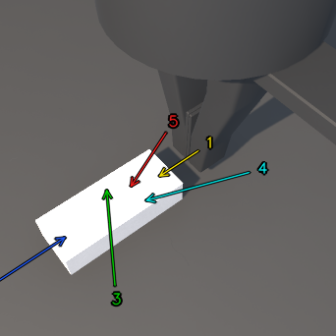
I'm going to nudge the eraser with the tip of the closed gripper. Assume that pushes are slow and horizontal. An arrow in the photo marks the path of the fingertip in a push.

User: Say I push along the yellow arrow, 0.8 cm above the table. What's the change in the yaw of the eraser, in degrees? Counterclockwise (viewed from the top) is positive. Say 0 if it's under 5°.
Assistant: 0

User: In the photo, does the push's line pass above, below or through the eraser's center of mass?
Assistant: Through it

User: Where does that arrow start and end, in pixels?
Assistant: From (198, 150) to (159, 175)
